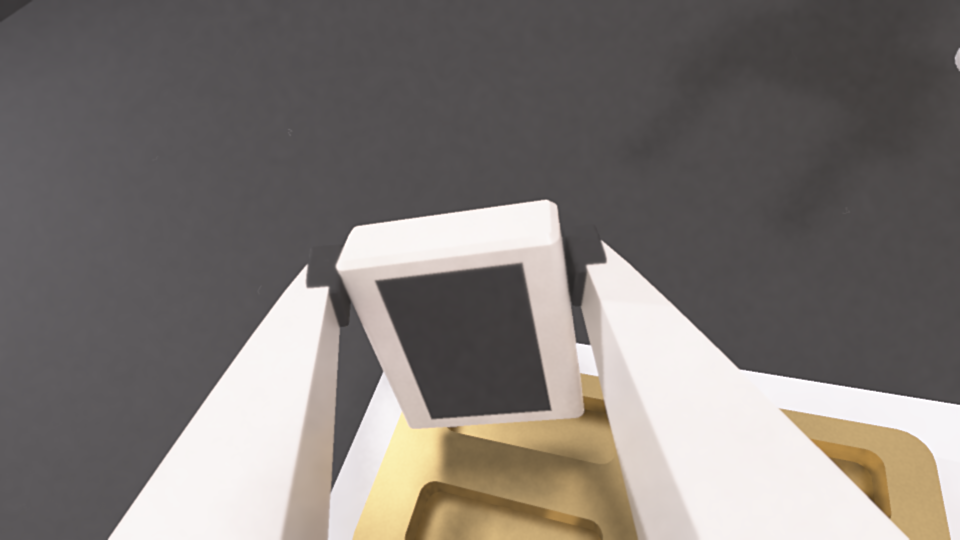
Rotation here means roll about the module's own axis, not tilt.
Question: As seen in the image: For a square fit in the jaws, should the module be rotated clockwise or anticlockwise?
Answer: Anticlockwise

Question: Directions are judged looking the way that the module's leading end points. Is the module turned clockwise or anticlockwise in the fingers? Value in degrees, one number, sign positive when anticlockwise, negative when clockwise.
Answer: -9

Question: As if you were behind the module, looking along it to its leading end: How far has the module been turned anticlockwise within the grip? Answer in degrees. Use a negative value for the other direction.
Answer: -9

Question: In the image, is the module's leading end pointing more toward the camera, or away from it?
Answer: Away

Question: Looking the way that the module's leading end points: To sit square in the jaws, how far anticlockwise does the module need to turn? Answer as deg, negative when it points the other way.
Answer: 9
